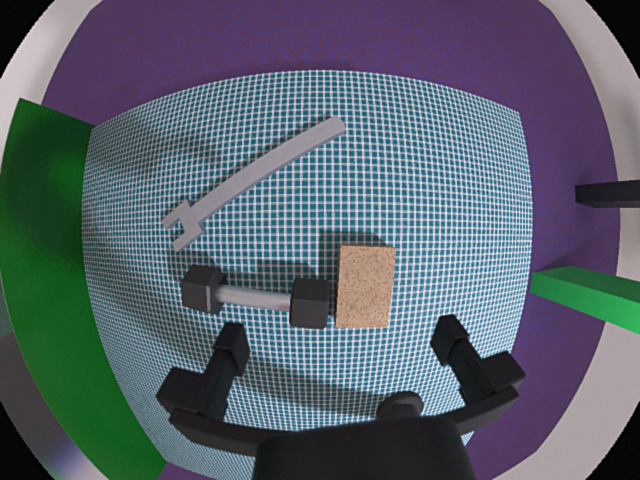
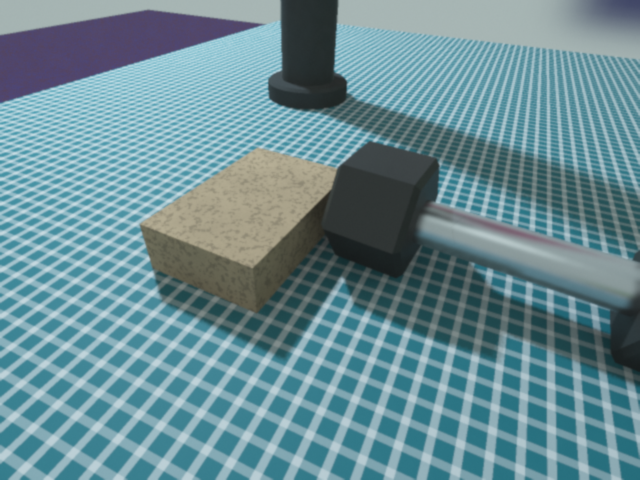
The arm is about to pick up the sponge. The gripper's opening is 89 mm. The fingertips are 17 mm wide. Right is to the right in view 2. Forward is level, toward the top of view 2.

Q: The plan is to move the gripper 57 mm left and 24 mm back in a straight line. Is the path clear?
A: Yes.
